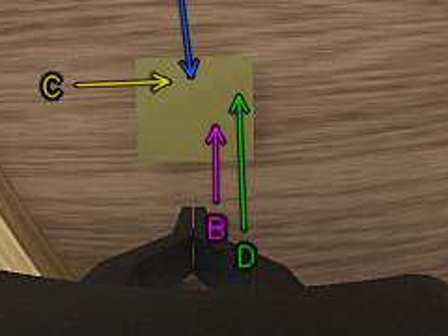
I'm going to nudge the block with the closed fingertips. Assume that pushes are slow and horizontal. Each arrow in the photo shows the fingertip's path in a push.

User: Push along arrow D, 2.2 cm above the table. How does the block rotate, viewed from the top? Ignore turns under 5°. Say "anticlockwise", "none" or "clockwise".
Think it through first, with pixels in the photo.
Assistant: The push goes from (243, 229) to (238, 96).
In the photo, it goes mostly up.
The center of mass is at (195, 106).
The push's line passes right of the center of mass.
Pushing up, right of the center of mass, turns it counterclockwise.
Answer: anticlockwise
